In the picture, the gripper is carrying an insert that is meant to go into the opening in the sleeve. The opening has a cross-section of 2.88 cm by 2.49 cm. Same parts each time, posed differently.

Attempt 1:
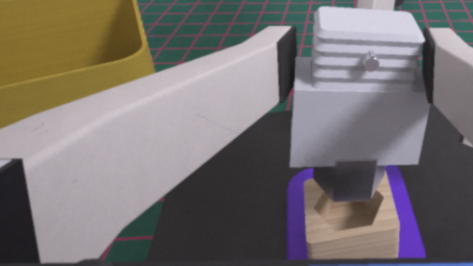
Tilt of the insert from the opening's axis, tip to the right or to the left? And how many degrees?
7 degrees left
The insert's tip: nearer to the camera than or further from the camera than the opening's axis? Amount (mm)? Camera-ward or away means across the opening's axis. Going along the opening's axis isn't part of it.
0.1 mm further
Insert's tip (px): [348, 179]

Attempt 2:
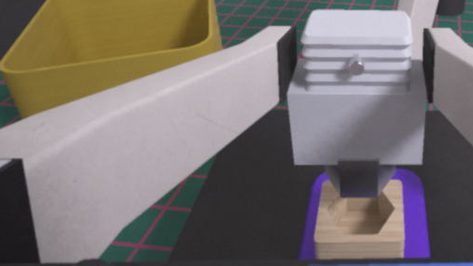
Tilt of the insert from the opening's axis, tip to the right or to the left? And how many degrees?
0 degrees
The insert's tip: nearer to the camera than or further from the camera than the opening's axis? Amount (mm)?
0.0 mm
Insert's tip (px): [360, 175]

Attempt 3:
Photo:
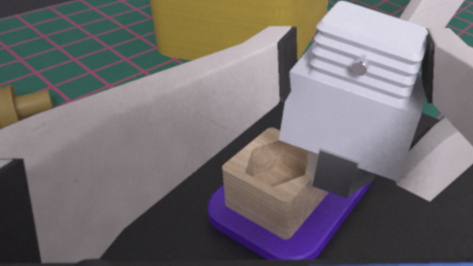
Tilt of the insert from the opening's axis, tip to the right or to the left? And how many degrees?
7 degrees left
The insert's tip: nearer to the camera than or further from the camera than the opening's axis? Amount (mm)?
18.1 mm nearer
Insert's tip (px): [339, 170]

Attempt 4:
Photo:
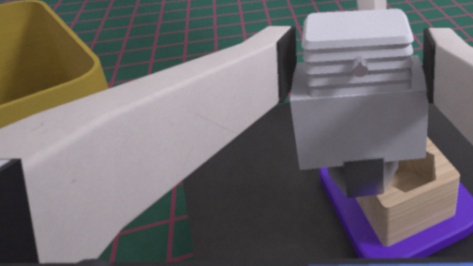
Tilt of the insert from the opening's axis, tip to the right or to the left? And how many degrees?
1 degree right
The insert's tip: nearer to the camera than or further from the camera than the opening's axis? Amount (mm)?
6.6 mm nearer
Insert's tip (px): [363, 173]

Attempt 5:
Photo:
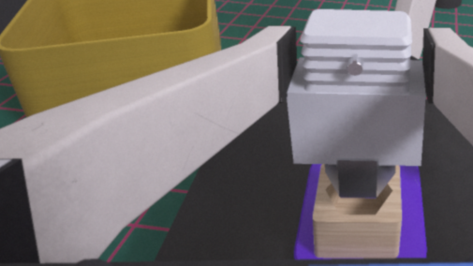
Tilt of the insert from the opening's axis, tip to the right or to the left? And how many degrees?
2 degrees right
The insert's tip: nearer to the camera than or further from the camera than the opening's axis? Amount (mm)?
5.1 mm nearer
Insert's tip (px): [360, 175]

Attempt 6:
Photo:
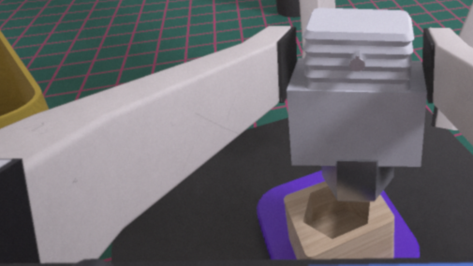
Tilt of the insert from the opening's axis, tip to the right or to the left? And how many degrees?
2 degrees left
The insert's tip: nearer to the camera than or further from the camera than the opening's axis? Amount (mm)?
3.5 mm further
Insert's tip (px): [358, 179]
